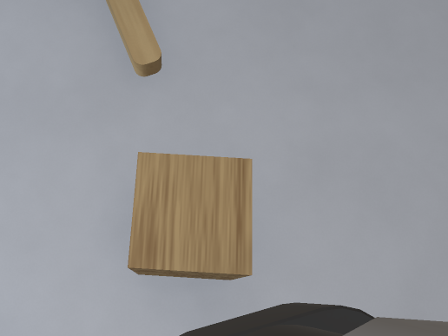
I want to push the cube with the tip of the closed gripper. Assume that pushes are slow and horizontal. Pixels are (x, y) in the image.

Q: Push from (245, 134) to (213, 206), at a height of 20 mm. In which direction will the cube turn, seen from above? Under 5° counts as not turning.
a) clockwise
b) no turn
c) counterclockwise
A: a
